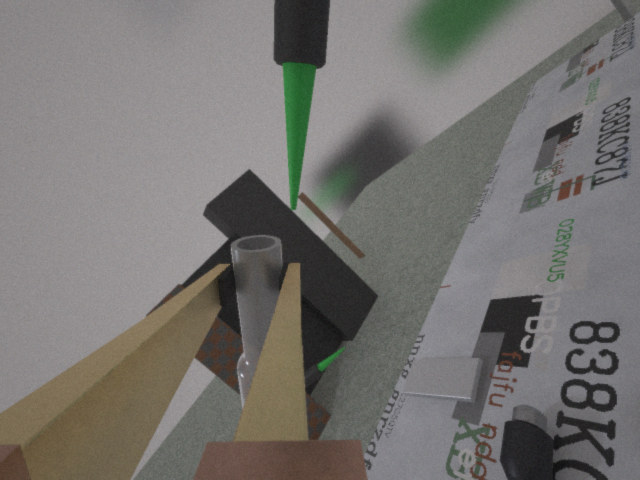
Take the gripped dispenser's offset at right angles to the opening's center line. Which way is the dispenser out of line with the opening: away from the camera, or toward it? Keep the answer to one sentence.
It is out of line away from the camera.
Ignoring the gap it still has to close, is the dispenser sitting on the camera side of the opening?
No
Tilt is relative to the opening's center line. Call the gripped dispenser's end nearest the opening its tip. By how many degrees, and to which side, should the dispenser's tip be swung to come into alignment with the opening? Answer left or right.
4.7 degrees, right
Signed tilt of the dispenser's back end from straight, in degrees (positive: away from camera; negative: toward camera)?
-4.1°
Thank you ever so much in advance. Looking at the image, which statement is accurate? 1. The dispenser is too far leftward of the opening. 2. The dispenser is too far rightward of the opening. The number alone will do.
2
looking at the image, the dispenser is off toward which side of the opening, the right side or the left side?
the right side
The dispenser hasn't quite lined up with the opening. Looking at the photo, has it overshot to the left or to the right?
It has overshot to the right.
